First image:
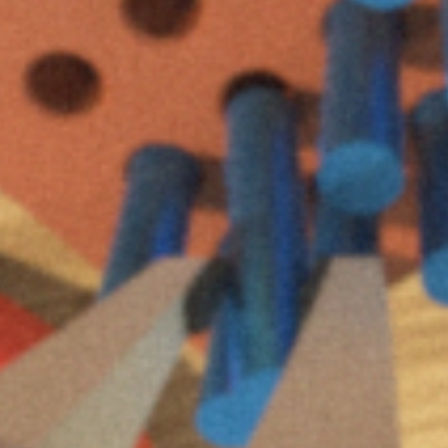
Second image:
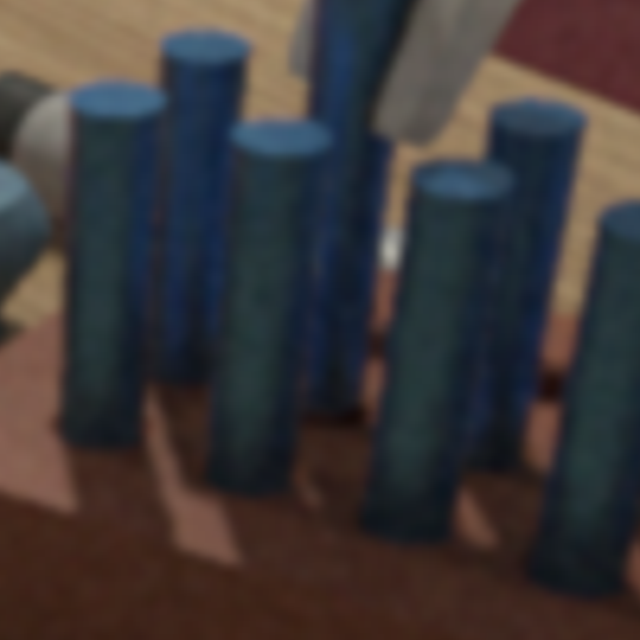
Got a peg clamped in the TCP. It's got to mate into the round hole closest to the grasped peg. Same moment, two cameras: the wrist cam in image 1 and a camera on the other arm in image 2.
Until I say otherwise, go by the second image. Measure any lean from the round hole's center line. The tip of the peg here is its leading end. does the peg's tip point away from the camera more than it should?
yes
